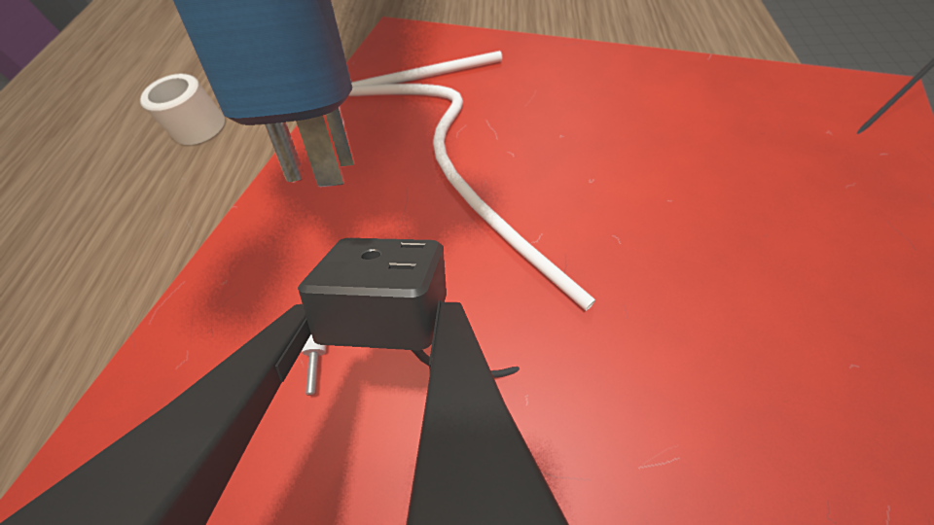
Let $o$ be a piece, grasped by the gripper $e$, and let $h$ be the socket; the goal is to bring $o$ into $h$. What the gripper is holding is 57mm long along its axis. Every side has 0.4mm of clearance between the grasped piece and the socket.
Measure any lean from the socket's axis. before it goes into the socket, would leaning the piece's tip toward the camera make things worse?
no
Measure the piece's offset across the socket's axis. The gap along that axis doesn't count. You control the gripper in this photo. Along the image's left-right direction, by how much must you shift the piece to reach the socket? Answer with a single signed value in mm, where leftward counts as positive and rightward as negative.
-14.9 mm
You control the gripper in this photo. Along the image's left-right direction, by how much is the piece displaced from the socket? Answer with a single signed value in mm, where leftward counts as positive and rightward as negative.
+14.9 mm
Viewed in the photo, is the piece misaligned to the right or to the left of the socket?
Left
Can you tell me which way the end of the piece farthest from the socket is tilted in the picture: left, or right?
Left
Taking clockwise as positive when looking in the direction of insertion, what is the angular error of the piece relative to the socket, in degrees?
-8.5°
